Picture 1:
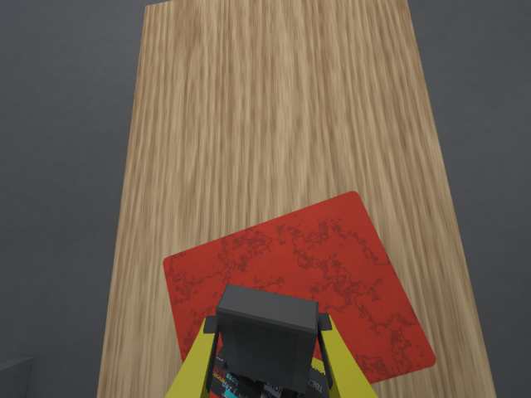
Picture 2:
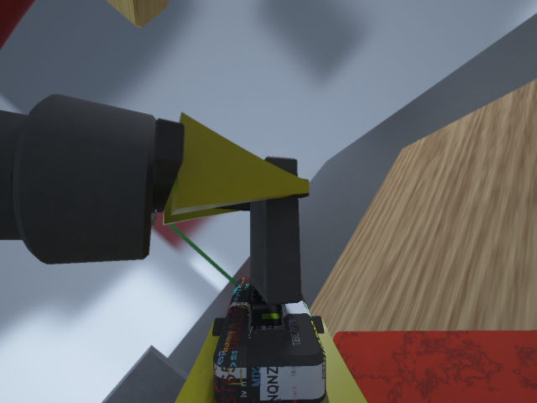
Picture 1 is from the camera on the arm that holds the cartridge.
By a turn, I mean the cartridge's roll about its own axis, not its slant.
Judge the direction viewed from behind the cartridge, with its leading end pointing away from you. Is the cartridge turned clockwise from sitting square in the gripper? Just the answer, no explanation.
yes
